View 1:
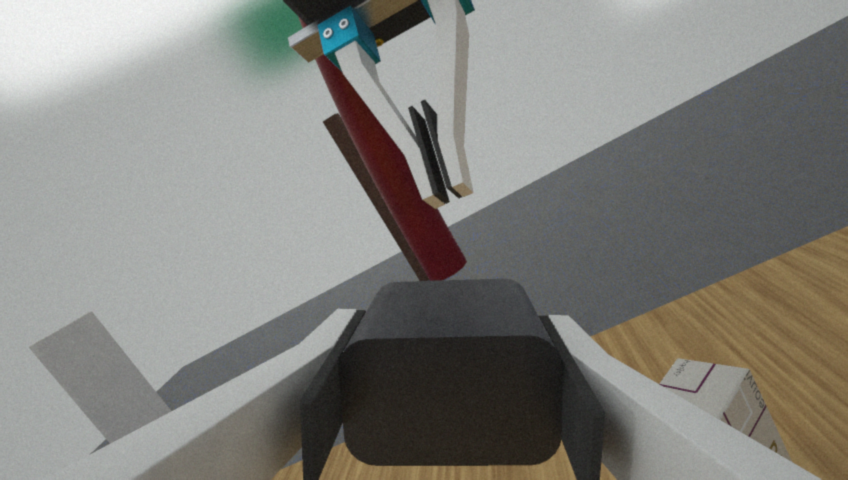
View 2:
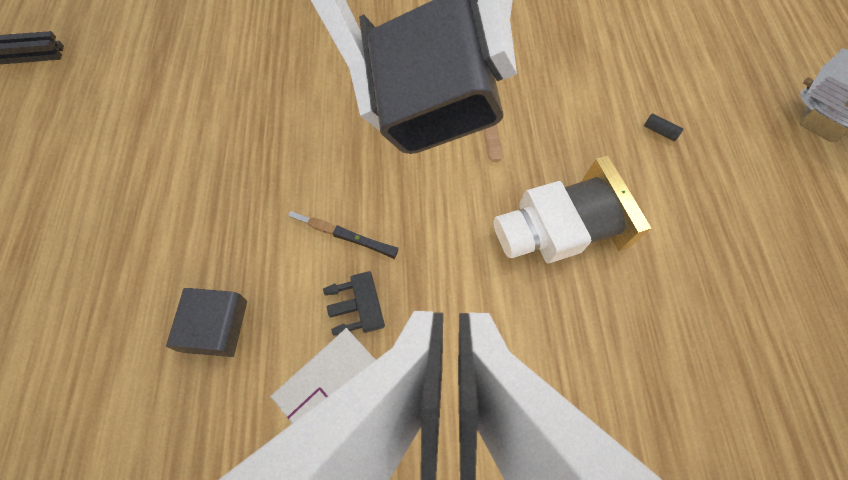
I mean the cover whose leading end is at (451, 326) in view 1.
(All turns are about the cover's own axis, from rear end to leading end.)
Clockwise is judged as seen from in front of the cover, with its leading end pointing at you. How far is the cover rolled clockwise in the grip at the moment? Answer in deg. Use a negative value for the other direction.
+3
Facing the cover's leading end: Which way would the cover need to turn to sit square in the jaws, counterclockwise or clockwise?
counterclockwise
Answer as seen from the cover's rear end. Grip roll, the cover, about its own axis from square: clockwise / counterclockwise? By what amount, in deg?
counterclockwise, 3°
